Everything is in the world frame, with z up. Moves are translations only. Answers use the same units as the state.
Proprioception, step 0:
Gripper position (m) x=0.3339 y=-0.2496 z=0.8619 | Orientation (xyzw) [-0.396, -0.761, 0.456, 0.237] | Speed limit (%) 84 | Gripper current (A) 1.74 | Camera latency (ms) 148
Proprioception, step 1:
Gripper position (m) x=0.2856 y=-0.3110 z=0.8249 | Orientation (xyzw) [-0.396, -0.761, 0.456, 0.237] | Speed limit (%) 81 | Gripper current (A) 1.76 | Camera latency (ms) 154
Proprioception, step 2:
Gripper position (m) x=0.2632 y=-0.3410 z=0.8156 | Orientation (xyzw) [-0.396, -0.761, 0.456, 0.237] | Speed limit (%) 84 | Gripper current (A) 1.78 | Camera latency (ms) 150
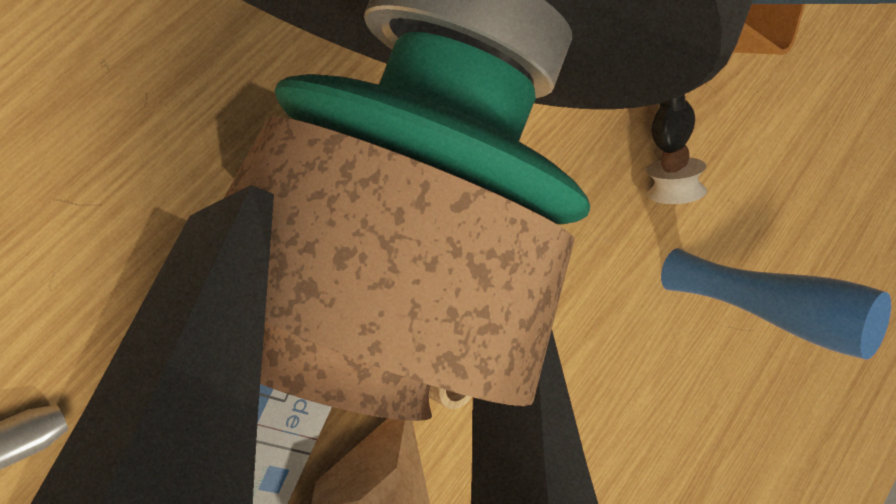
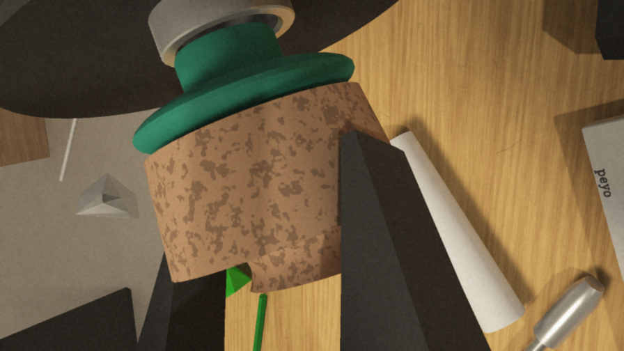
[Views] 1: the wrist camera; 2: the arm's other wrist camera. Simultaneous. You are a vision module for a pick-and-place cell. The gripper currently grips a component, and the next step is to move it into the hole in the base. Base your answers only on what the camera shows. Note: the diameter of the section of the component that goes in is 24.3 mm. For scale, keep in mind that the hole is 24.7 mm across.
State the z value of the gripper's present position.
0.8156
